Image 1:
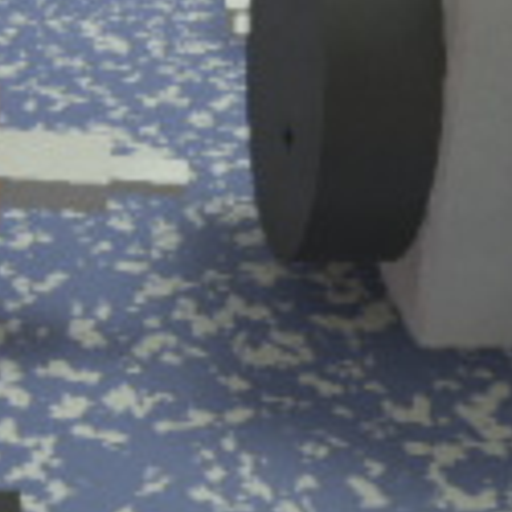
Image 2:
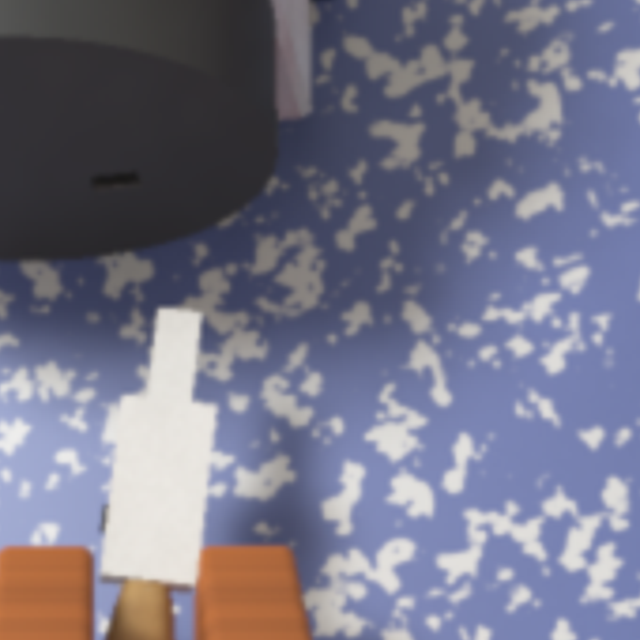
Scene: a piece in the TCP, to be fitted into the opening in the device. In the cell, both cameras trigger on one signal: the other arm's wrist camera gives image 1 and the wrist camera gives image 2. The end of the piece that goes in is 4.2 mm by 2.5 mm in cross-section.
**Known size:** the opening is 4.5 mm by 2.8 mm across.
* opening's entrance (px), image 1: [287, 138]
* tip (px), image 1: [187, 179]
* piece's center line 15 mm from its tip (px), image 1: [64, 171]
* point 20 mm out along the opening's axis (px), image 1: [127, 137]
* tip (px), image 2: [179, 313]
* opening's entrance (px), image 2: [115, 181]
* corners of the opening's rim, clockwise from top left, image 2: [89, 177], [135, 172], [141, 184], [96, 189]
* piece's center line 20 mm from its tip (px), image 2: [155, 513]
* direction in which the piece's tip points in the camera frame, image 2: [0.12, -0.98, 0.13]
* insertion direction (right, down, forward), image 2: [0.00, -0.99, 0.16]
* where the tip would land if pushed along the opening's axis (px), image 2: [178, 187]
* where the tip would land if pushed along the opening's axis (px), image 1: [293, 180]
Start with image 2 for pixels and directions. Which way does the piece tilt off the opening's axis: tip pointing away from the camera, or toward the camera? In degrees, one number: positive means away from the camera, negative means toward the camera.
-1
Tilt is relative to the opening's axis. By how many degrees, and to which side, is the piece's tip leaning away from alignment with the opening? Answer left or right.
7 degrees, right
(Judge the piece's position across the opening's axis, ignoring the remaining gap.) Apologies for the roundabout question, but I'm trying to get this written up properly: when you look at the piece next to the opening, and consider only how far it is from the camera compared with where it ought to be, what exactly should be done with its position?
Move it closer to the camera
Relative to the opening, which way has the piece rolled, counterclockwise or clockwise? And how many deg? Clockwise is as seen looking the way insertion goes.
Can't tell exactly from this view: probably between 21 degrees clockwise and 15 degrees counterclockwise. A closer look or another angle would help.
